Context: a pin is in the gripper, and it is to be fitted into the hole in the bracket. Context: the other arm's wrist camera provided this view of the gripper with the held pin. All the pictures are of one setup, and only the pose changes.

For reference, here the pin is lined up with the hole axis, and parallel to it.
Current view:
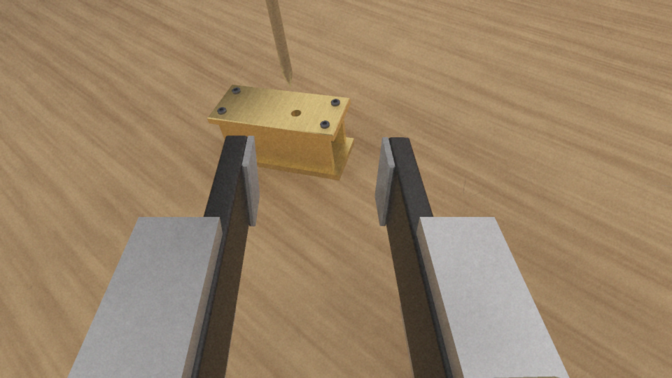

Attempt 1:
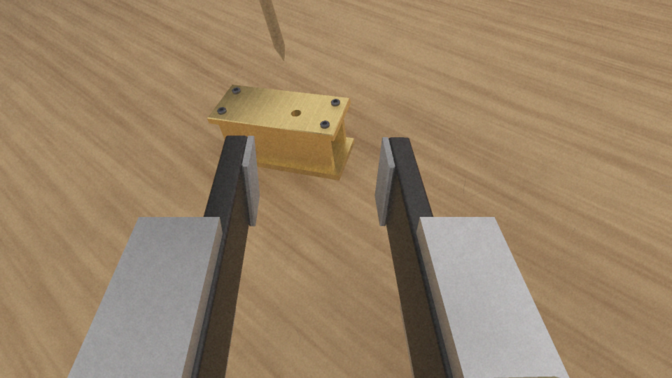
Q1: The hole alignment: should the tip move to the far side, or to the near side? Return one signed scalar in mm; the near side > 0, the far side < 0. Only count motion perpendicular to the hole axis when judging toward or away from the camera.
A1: +1.2

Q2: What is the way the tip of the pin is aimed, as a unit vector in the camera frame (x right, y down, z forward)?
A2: [0.18, 0.66, 0.73]

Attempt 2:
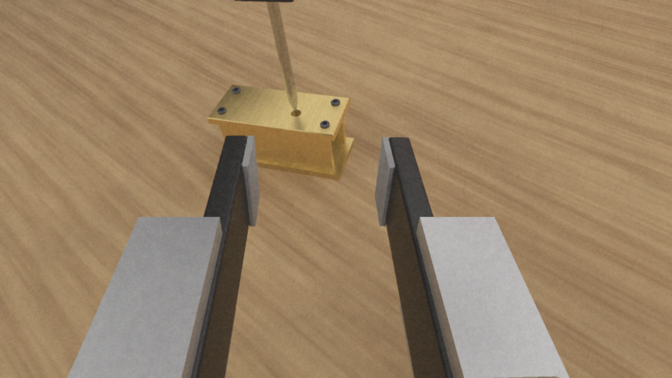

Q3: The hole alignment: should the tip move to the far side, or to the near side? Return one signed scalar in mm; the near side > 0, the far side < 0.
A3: 0.0

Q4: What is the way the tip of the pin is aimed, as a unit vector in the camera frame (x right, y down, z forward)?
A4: [0.09, 0.65, 0.75]

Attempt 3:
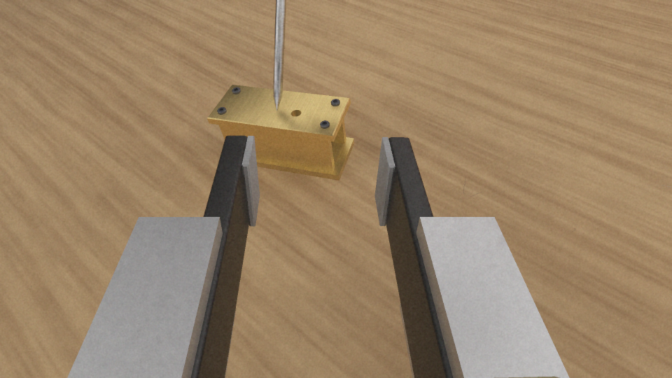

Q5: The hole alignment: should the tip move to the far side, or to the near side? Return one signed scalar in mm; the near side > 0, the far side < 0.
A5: +4.7

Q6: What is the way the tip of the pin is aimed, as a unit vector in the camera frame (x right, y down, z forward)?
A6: [-0.08, 0.95, 0.32]

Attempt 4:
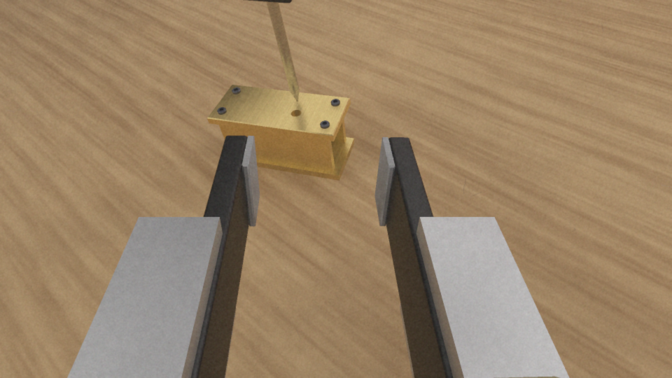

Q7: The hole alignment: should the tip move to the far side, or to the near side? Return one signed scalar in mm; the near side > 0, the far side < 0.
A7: +8.6

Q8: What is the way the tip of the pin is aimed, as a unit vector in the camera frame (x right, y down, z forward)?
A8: [0.11, 0.58, 0.81]

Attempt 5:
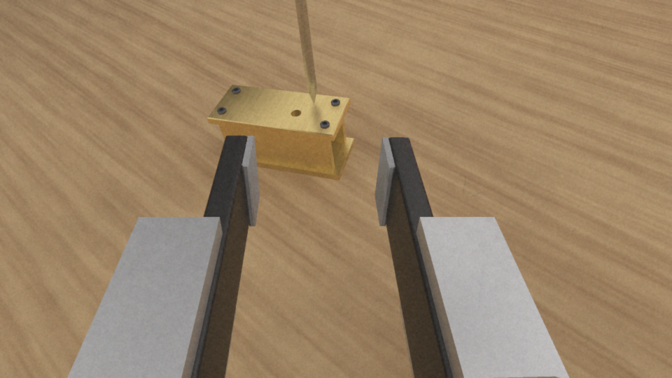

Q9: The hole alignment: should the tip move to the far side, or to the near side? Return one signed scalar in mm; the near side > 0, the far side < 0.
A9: +5.1

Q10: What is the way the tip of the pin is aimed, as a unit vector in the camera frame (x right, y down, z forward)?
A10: [0.08, 0.75, 0.66]

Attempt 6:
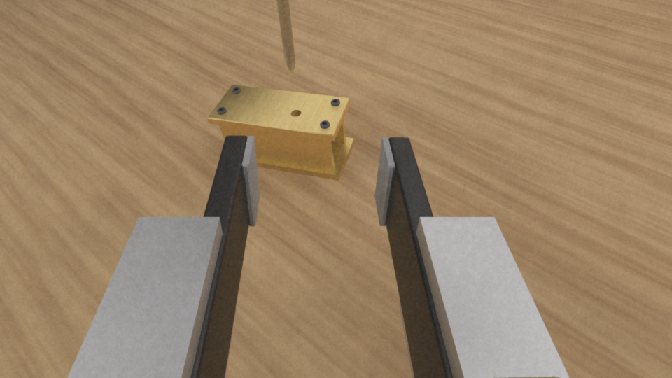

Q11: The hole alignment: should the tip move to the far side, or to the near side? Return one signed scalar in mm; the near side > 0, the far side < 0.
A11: +2.6

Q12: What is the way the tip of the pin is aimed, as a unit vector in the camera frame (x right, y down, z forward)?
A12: [0.01, 0.62, 0.79]

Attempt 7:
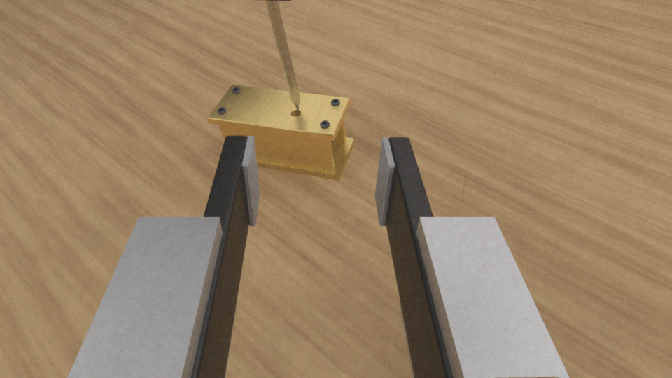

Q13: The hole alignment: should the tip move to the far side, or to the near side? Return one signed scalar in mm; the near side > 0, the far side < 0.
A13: +2.2

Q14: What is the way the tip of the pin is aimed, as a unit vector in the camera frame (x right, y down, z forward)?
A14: [0.12, 0.66, 0.74]
